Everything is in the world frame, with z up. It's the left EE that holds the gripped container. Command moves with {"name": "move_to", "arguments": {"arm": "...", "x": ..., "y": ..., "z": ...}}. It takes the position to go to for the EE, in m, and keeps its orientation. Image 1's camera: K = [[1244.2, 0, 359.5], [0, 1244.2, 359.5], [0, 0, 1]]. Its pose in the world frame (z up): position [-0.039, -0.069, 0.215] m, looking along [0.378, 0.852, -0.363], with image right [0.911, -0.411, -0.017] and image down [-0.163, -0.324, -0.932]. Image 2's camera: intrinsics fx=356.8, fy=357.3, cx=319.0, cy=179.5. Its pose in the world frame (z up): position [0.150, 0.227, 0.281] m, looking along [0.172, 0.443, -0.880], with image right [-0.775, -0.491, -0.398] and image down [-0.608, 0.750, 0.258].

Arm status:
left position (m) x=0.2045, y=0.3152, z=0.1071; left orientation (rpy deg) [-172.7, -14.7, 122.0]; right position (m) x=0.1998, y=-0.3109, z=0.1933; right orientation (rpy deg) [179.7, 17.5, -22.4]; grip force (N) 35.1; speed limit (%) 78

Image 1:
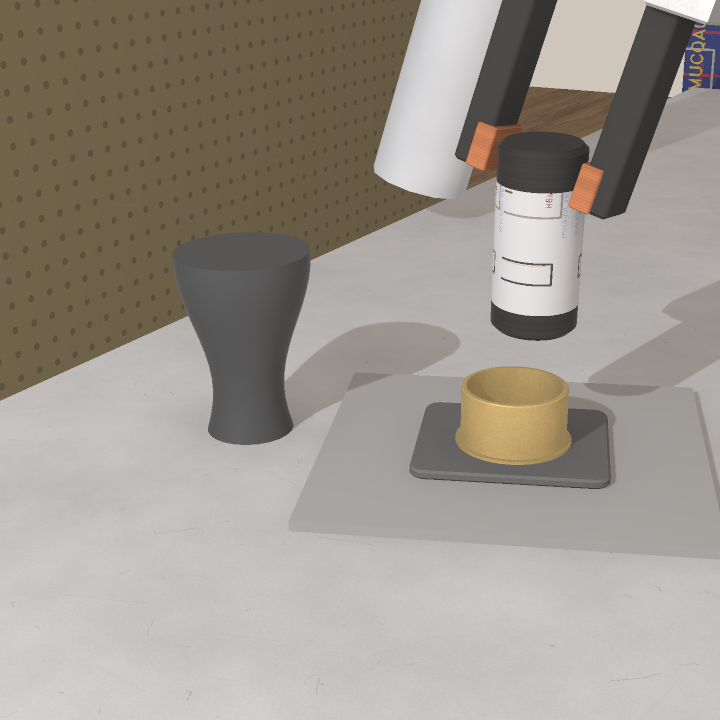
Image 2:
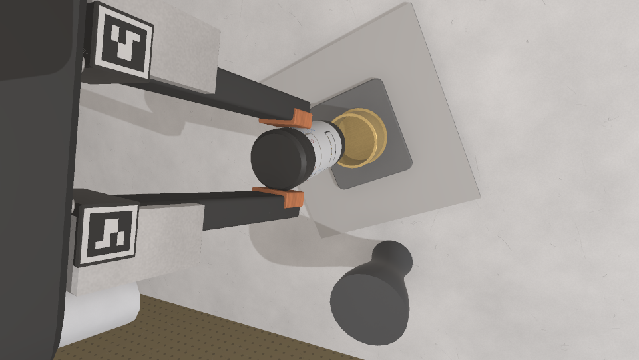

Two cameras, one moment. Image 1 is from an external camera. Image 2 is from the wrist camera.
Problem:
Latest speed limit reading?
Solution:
78%
